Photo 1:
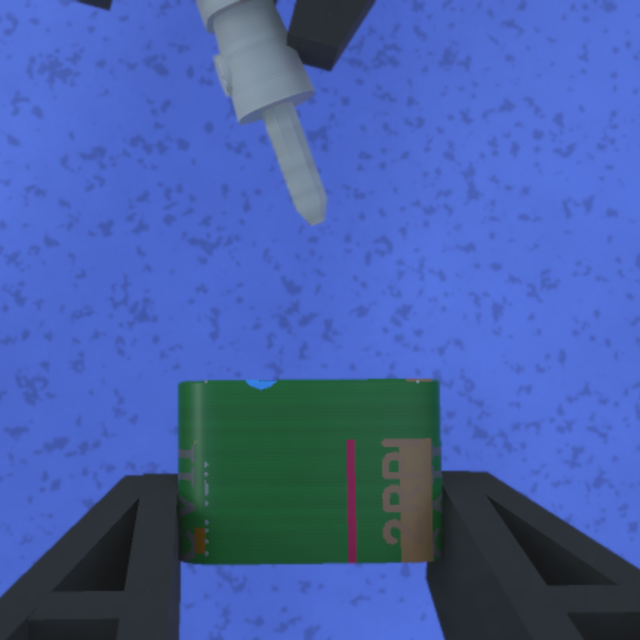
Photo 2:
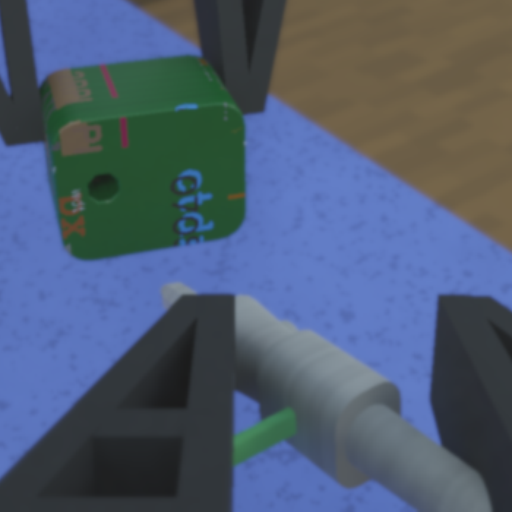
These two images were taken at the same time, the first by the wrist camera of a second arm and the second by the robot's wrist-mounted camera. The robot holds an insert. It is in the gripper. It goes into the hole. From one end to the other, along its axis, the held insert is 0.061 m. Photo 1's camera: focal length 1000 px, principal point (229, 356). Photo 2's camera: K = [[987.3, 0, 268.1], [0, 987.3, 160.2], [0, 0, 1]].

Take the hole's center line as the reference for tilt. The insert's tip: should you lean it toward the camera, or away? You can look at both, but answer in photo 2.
toward
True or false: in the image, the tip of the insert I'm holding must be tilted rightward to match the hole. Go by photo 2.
True
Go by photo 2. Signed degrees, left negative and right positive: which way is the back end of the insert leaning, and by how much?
+21.1°
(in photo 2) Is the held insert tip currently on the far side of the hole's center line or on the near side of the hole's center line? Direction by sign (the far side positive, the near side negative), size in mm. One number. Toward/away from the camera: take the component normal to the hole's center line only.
+5.3
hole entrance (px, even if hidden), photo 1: (366, 382)
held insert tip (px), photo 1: (318, 223)
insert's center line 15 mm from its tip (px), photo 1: (268, 84)
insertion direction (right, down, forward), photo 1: [0.01, 1.00, -0.06]
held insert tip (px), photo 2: (165, 289)
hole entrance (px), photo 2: (103, 188)
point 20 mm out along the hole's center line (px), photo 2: (133, 280)
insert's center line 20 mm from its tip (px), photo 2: (273, 367)
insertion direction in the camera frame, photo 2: [-0.30, -0.46, 0.84]
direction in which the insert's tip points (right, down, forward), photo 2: [-0.60, -0.28, 0.75]
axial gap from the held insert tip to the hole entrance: 16.5 mm
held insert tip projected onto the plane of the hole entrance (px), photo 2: (138, 214)
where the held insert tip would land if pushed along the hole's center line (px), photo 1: (320, 384)
